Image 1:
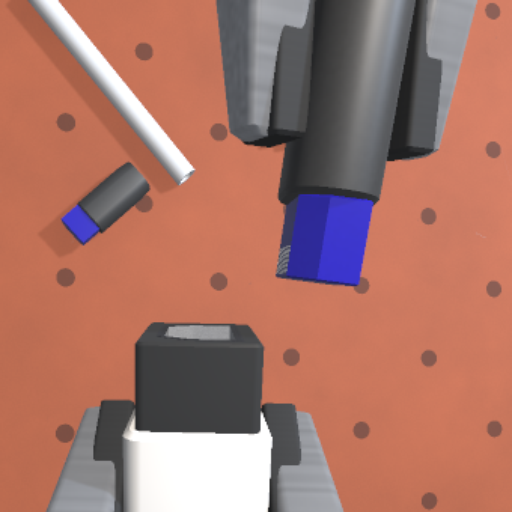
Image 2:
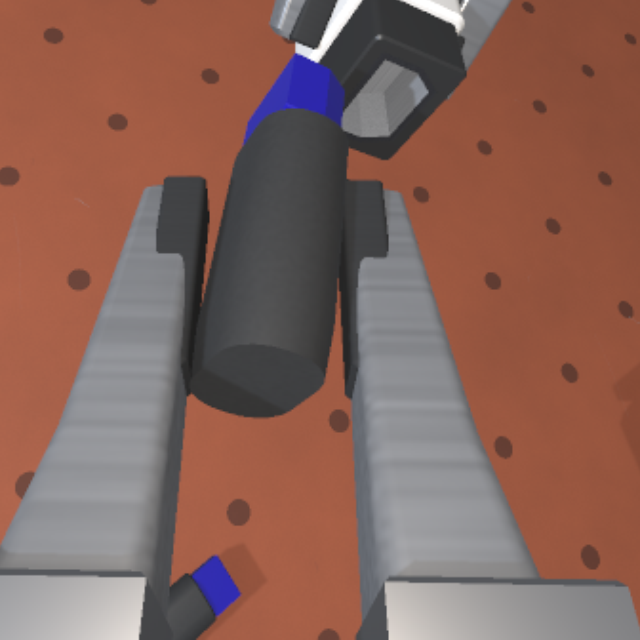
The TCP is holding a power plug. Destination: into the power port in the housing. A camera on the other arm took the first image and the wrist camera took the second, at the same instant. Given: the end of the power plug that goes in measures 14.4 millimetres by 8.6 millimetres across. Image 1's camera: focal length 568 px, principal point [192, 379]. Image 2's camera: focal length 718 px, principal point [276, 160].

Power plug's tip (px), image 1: [311, 281]
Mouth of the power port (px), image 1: [199, 331]
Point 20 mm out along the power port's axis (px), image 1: [202, 179]
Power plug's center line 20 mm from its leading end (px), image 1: [337, 124]
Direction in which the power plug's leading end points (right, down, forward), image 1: [-0.13, 0.98, 0.18]
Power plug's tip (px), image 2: [298, 100]
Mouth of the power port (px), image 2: [383, 104]
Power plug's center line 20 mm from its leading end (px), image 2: [281, 213]
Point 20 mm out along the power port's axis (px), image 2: [396, 209]
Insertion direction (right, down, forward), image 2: [0.01, -0.74, 0.67]
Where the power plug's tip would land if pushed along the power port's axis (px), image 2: [298, 66]
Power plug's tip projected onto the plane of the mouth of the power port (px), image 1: [308, 334]

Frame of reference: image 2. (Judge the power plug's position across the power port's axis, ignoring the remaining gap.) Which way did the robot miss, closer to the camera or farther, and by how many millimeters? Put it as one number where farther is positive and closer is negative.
-8.9 mm

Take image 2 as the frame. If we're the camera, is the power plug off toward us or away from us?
toward us

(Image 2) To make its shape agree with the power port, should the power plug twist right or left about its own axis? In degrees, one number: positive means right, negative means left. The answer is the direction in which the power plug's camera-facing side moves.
0.1

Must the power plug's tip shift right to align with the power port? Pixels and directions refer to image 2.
Yes

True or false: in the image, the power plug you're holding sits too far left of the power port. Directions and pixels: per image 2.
True

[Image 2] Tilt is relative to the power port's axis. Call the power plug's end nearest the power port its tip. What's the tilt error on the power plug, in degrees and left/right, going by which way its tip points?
6.2° right

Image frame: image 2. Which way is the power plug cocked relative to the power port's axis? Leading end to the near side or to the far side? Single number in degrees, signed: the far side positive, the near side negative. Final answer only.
1.9
